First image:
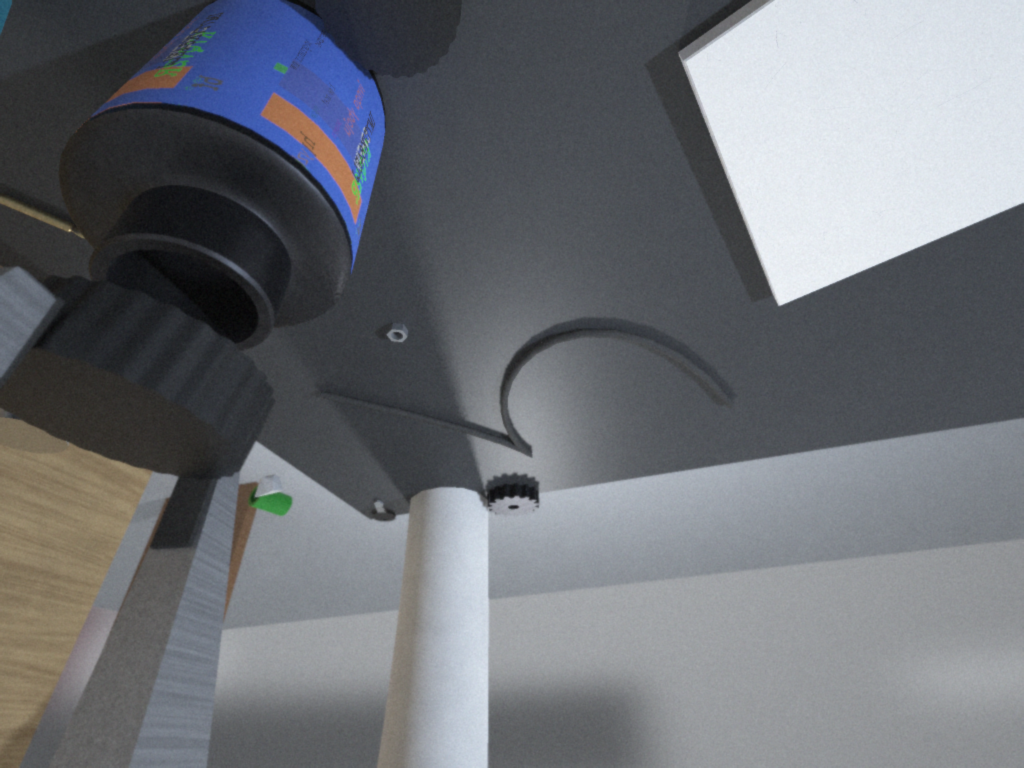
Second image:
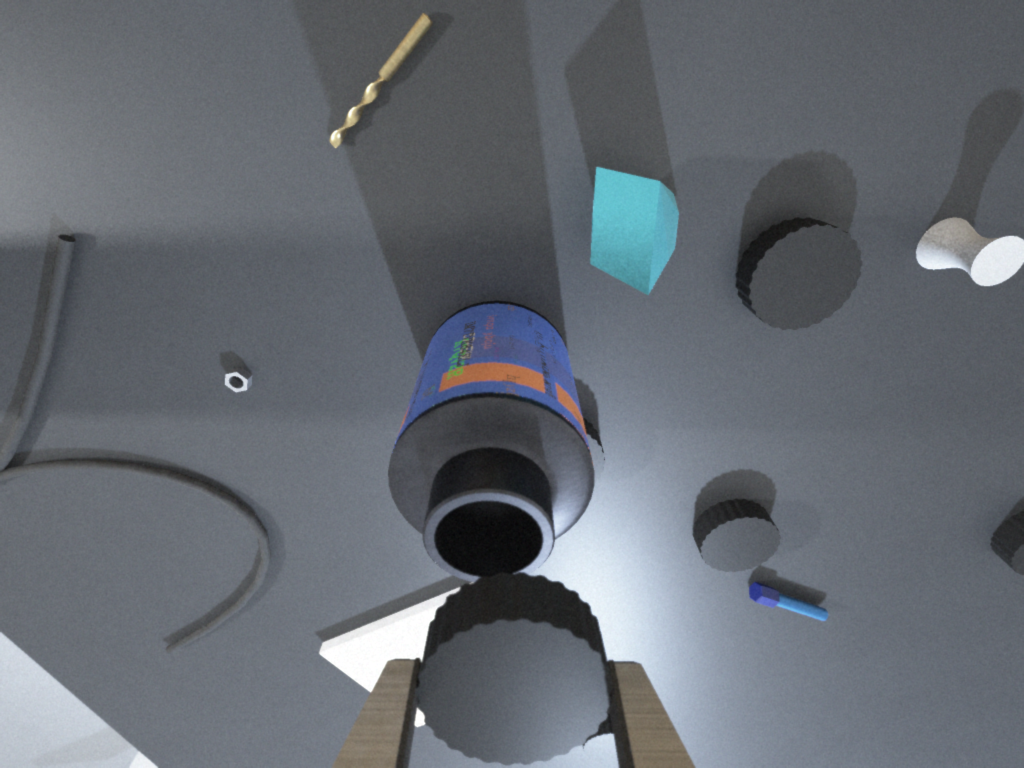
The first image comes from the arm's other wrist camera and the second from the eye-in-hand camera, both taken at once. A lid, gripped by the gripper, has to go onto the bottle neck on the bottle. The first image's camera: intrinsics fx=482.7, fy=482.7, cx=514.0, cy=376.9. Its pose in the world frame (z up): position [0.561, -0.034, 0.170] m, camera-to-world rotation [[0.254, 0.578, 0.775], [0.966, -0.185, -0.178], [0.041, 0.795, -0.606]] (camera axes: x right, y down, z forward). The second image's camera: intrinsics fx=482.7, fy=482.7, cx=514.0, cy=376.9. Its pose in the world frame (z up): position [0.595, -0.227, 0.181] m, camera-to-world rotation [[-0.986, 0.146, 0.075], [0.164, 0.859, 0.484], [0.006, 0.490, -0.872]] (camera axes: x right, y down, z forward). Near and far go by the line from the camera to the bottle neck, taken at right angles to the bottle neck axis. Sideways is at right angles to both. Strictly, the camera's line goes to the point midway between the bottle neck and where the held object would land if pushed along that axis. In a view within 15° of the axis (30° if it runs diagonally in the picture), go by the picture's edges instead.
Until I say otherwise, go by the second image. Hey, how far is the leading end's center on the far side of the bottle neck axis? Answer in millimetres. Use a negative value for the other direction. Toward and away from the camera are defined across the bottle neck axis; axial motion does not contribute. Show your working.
The second image: leading end at (514, 643), bottle neck at (488, 541)
The first image: leading end at (159, 362), bottle neck at (186, 303)
Let g be the gap along the axis, d the offset away from the second image's camera, and s the offset to the right in the second image
s ≈ 7.1 mm
In the second image it looks 23.4 mm out along the axis: 0.74 g + 0.67 d - 0.02 s = 23.4
In the first image it looks 12.1 mm out along the axis: 0.78 g - 0.45 d - 0.43 s = 12.1
Solving: g = 24.2 mm, d = 8.4 mm
Answer: +8.4
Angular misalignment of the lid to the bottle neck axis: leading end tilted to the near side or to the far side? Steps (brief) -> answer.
If it were straight, the lid would be seen about 58° from end-on
It's seen about 47° from end-on
Its tail end leans 58 - 47 = 11° to the near side, so its leading end points to the far side
Answer: Far side
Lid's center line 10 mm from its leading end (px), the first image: (126, 406)
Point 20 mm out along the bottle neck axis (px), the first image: (150, 371)
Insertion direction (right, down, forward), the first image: [-0.04, -0.79, 0.61]
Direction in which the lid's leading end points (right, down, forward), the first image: [0.15, -0.79, 0.59]
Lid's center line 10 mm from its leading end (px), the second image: (514, 681)
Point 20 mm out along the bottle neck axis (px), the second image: (485, 606)
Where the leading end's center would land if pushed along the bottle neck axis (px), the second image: (513, 562)
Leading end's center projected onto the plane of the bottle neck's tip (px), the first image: (204, 276)
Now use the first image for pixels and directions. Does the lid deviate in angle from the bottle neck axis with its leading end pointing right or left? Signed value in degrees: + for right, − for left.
+8
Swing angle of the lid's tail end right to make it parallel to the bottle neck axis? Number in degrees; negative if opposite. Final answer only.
+8
